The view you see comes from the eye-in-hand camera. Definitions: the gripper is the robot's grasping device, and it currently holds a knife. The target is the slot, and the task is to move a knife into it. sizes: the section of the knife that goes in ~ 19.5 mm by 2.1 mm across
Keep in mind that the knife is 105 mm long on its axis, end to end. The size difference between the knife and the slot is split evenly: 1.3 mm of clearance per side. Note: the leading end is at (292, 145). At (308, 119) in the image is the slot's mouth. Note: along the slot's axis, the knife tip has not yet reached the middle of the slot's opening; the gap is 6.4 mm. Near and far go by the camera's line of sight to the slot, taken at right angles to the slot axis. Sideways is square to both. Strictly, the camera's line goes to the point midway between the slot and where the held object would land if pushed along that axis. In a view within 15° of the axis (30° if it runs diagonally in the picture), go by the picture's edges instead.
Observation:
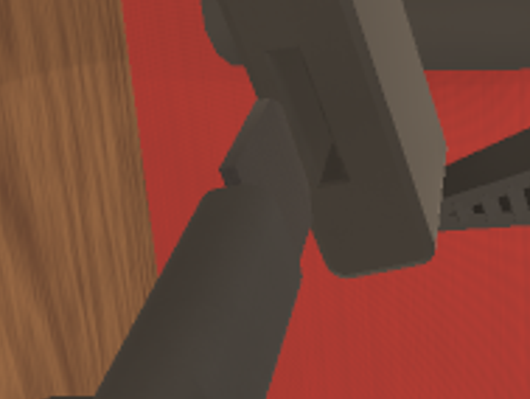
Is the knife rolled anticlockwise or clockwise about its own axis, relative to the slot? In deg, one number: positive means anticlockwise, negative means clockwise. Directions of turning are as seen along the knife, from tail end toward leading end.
-2
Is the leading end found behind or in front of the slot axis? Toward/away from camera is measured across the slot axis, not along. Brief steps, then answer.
Leading end at (292, 145), slot at (308, 119)
Gap along the axis ≈ 6.4 mm
Pushed straight in, it lands at (297, 130)
Its miss has a component of 14.2 px away from the viewer
Scale that way ≈ 5.68 px/mm
Offset = 14.2 / 5.68 = 2.5 mm
So: behind
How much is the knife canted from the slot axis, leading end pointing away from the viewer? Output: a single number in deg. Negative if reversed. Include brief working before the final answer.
If it were straight, the knife would be seen about 24° from end-on
It's seen about 20° from end-on
Its tail end leans 24 - 20 = 4° toward the viewer, so its leading end points away from the viewer
So: 4
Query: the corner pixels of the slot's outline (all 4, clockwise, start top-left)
(267, 54), (296, 49), (345, 179), (318, 184)
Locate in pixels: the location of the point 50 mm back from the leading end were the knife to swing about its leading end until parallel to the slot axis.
(234, 300)
